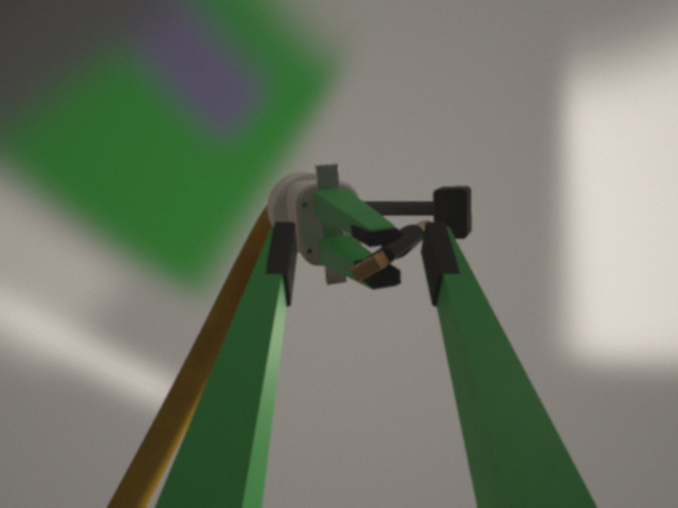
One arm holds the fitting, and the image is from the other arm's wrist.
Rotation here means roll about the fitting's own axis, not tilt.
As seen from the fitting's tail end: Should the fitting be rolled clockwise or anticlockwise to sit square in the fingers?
anticlockwise

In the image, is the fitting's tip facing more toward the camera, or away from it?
toward

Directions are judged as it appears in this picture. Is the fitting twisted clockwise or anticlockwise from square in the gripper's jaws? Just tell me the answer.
anticlockwise

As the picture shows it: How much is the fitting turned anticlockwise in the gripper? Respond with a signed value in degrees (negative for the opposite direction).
29
